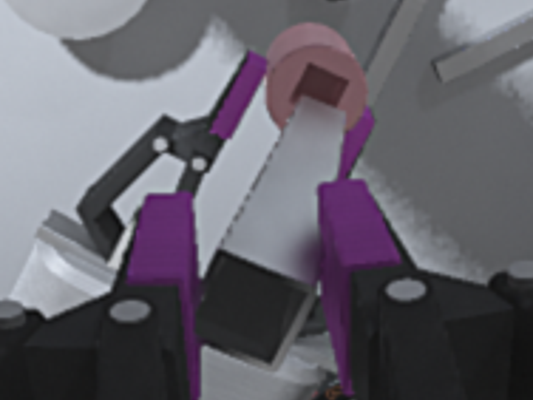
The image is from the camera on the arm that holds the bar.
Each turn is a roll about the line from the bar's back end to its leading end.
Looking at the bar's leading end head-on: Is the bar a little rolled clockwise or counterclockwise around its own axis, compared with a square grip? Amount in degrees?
26° counterclockwise
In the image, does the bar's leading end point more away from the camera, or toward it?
away
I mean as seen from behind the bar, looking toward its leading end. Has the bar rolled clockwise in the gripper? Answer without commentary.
yes
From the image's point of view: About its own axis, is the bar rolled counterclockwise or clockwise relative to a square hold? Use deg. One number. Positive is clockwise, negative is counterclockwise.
26
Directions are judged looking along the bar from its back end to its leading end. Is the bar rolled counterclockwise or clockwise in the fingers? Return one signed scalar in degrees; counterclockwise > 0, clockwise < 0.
-26
